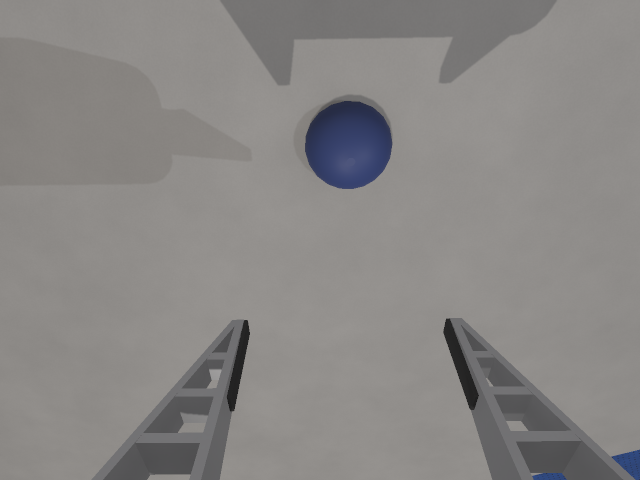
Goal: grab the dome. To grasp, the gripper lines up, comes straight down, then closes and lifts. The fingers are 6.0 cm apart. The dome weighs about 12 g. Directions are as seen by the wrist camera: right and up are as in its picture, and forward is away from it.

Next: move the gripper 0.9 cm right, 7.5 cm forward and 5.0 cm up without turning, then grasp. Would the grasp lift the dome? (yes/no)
no
